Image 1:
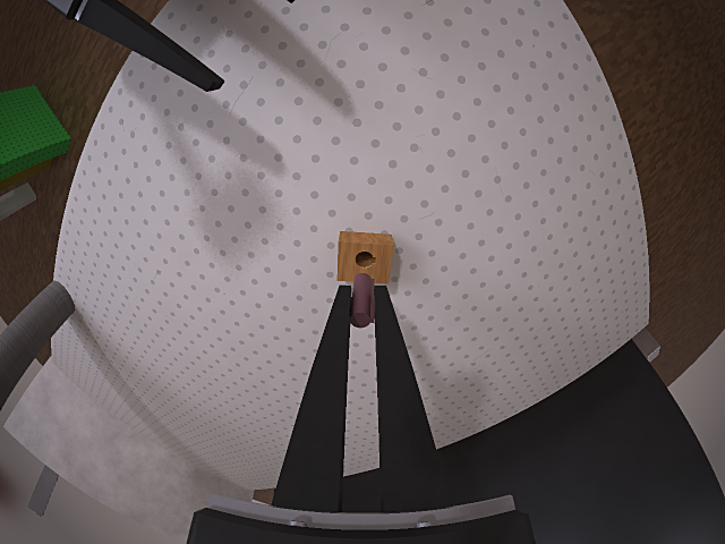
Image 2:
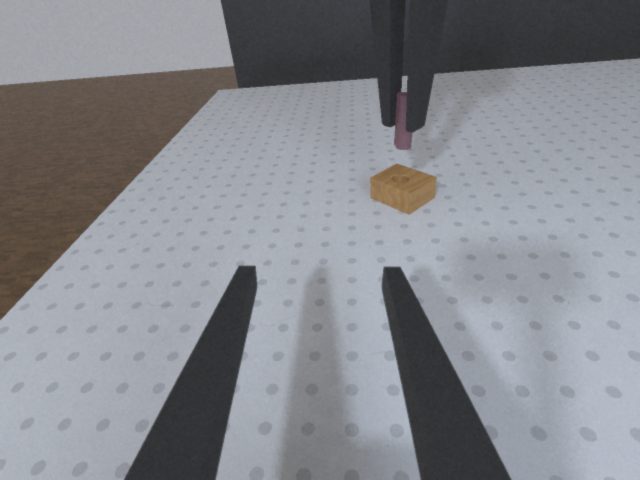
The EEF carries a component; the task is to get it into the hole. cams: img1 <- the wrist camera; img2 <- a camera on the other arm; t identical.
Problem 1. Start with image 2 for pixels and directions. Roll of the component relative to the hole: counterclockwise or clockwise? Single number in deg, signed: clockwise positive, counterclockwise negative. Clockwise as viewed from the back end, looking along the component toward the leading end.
-3.6
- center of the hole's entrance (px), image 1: (364, 259)
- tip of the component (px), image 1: (362, 280)
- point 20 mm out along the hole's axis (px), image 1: (364, 275)
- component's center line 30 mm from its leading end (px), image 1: (360, 311)
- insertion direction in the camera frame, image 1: [0.00, -0.51, 0.86]
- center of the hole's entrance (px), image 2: (400, 178)
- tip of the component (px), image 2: (403, 147)
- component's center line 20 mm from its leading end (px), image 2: (405, 119)
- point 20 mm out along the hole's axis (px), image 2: (401, 154)
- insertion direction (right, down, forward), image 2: [0.09, 0.80, 0.59]
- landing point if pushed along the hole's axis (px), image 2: (402, 179)
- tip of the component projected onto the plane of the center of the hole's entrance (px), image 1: (362, 260)

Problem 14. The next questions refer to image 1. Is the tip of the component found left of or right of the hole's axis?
left

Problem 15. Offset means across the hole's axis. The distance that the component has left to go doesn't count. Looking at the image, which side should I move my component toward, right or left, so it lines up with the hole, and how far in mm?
Right, 1 mm
